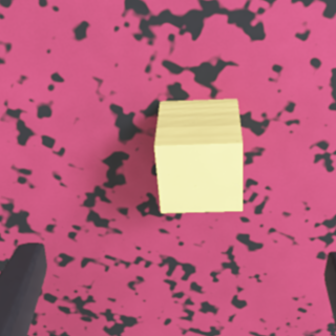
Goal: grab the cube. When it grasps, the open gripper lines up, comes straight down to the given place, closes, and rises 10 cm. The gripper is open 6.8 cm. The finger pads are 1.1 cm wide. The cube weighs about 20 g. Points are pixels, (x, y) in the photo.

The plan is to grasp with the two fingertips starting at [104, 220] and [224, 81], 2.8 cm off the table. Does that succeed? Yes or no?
No
